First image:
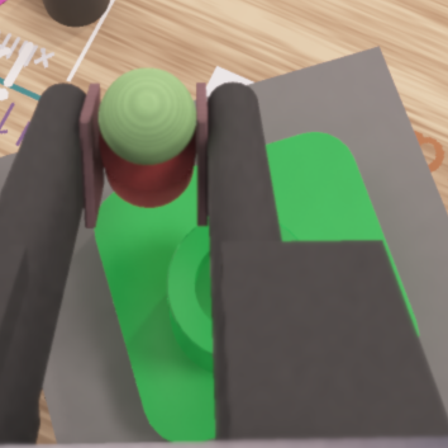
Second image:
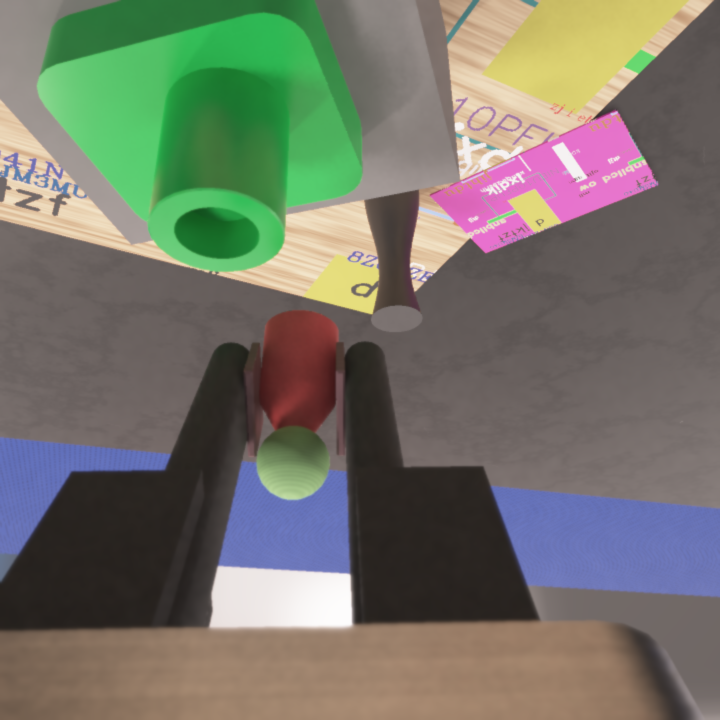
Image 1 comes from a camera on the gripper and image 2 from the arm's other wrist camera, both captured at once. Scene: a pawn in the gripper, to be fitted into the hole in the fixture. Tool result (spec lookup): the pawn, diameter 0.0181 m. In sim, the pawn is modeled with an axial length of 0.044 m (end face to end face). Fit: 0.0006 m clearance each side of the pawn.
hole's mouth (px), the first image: [241, 284]
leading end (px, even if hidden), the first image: [149, 164]
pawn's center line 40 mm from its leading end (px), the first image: [147, 108]
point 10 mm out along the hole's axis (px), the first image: [243, 275]
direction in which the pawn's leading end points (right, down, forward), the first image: [-0.07, 0.28, 0.96]
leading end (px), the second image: [301, 329]
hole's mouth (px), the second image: [217, 234]
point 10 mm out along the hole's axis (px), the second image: [213, 270]
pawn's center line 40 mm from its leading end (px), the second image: [292, 481]
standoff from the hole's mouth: 12 mm
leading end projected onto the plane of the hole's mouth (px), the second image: [302, 288]
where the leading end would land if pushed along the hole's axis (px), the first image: [151, 180]

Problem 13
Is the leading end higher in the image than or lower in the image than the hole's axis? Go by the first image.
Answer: higher

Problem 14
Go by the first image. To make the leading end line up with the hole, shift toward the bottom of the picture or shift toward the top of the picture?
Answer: down

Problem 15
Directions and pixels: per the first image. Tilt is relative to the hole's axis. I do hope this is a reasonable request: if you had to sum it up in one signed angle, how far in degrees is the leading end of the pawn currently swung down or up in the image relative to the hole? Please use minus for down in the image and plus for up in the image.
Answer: +3.6°

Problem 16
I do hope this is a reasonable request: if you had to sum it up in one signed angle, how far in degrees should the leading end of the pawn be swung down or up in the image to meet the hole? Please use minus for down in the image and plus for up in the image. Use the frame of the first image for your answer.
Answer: -3.6°

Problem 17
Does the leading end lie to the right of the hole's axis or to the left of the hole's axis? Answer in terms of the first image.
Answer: left

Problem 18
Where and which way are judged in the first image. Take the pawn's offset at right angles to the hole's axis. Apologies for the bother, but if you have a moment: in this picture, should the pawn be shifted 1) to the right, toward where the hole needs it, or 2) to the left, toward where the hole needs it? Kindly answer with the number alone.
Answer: 1

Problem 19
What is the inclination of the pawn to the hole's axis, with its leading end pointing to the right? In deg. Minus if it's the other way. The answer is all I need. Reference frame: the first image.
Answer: -1.8

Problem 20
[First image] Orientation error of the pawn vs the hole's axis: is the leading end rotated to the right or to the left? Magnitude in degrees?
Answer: left, 1.8 degrees

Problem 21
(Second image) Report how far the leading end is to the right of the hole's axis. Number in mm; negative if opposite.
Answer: 21

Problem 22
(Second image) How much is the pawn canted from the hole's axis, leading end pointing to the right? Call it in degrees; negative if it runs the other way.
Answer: 2.1
